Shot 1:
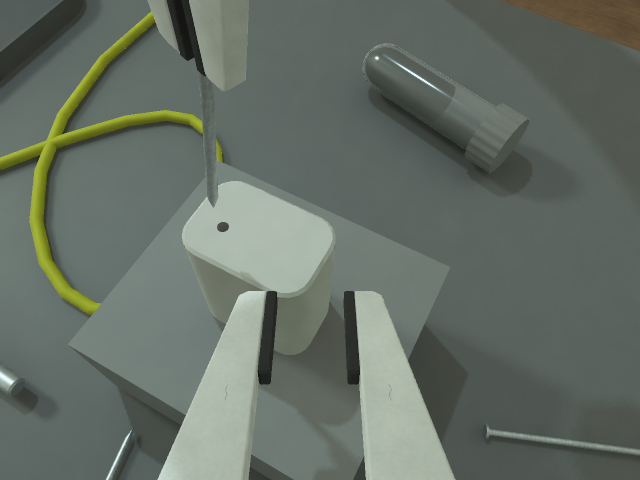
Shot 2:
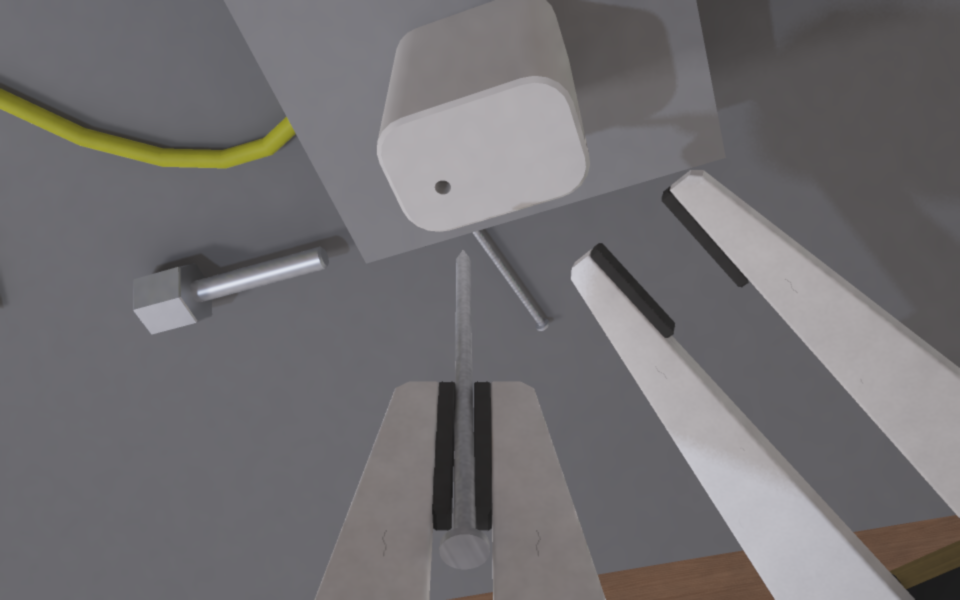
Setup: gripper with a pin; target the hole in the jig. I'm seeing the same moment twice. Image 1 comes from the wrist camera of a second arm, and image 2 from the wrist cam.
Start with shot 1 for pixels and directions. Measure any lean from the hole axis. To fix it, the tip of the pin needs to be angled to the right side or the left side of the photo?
It needs to be angled to the right side.
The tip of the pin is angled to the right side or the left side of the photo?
It is angled to the left side.
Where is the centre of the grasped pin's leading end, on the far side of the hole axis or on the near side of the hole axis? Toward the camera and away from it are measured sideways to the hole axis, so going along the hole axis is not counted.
Near side
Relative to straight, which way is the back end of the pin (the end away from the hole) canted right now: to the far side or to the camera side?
Far side
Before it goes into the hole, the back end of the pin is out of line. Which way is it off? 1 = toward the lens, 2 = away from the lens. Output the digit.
2
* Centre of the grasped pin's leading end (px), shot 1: (213, 206)
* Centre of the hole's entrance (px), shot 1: (222, 226)
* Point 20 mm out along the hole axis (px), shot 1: (210, 179)
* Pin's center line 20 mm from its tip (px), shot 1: (209, 142)
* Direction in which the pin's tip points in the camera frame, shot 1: [-0.13, 0.56, 0.82]
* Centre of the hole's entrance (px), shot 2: (442, 187)
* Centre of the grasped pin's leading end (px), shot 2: (463, 251)
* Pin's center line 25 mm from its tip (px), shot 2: (463, 330)
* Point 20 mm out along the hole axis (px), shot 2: (438, 249)
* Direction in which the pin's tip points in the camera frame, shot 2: [-0.02, -0.52, 0.85]
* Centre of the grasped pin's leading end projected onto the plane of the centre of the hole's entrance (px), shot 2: (464, 200)
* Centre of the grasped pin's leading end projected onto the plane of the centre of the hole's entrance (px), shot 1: (223, 243)
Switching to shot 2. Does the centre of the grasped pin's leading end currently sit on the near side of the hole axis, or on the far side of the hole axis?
Far side
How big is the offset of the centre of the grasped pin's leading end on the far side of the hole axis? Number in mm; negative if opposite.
2.7
